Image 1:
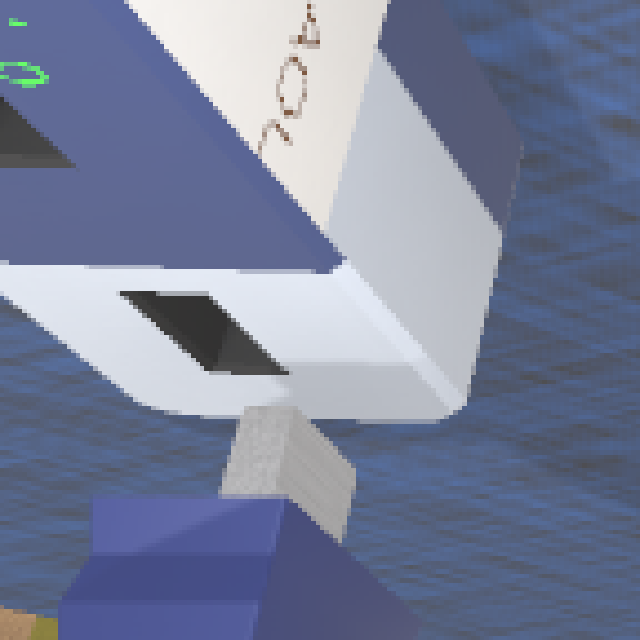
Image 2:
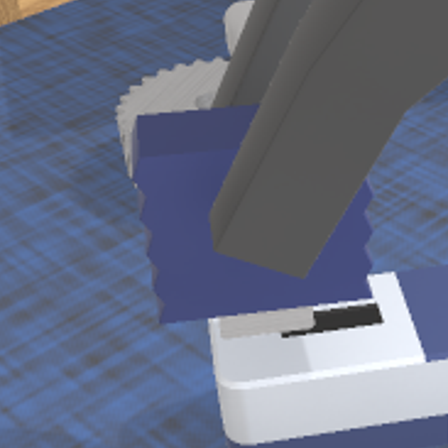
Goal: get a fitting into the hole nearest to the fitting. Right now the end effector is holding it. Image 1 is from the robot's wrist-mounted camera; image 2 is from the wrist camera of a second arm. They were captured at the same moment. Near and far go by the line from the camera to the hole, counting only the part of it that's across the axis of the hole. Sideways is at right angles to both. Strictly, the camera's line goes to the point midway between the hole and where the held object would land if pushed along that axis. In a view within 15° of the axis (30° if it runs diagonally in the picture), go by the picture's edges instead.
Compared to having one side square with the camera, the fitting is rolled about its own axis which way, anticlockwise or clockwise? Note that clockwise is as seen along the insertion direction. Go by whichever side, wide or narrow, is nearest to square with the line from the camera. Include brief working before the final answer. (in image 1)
Across its tip, its midline runs from [279, 438] to [326, 439]
Square to the camera, that would run from [278, 436] to [327, 441]
So it's rolled about 21° anticlockwise
So: anticlockwise
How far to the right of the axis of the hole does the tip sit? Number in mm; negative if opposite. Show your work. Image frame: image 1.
Tip at [303, 438], hole at [208, 335]
Gap along the axis ≈ 2.8 mm
Pushed straight in, it lands at [317, 385]
Its miss has a component of 119.7 px to the right
Scale that way ≈ 20.31 px/mm
Offset = 119.7 / 20.31 = 5.9 mm
So: 5.9
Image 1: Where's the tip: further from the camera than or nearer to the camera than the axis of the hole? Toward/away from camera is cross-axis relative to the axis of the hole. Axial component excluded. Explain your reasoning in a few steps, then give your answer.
Image 1: tip at [303, 438], hole at [208, 335]
Image 2: tip at [266, 327], hole at [330, 320]
Let g be the gap along the axis, d the offset away from image 1's camera, and s the offset to the right in image 1
s ≈ 5.9 mm
In image 1 it looks 4.4 mm out along the axis: 0.96 g + 0.27 d - 0.01 s = 4.4
In image 2 it looks -7.8 mm across the axis (right is positive): -0.97 d - 0.26 s = -7.8
Solving: g = 2.8 mm, d = 6.5 mm
So: further
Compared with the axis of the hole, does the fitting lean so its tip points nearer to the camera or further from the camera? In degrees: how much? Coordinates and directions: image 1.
further, 2°
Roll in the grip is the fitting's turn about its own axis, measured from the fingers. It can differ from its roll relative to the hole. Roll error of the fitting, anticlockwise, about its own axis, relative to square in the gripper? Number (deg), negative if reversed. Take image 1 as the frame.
0
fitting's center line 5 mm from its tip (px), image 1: [278, 537]
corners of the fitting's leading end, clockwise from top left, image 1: [246, 406], [295, 406], [355, 468], [310, 468]
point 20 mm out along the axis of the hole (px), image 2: [321, 183]
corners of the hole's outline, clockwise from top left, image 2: [280, 318], [375, 304], [380, 322], [284, 335]
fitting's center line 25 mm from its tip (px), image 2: [251, 146]
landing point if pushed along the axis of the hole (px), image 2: [268, 344]
